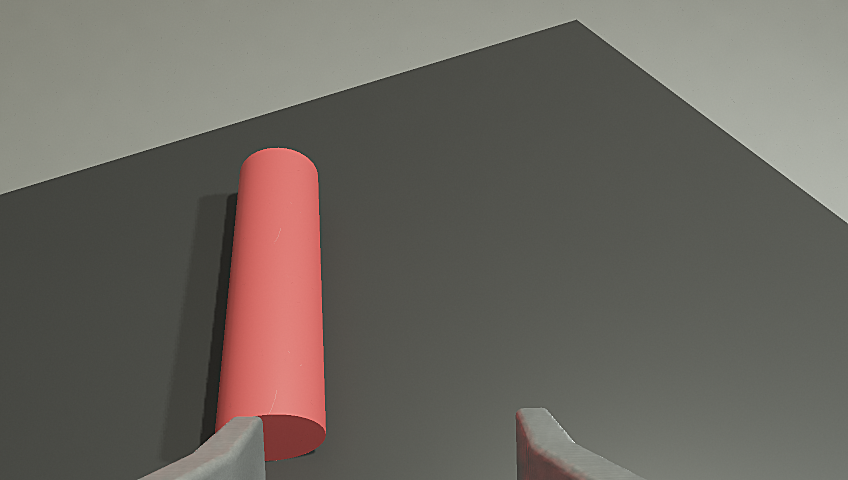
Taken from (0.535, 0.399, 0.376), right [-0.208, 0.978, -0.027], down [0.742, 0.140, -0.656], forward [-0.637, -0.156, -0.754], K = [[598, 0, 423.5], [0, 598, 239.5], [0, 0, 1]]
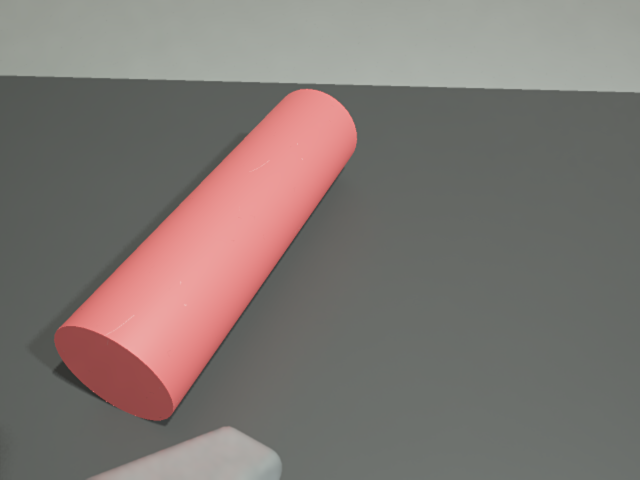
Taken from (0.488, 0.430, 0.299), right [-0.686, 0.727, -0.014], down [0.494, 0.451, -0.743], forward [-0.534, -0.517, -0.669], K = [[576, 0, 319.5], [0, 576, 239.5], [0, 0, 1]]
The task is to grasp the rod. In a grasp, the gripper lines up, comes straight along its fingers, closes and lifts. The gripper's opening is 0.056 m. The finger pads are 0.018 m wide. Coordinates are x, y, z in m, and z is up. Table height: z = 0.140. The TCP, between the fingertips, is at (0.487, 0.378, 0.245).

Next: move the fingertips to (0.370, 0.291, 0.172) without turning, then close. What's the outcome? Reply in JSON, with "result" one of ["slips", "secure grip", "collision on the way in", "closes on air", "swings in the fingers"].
{"result": "secure grip"}
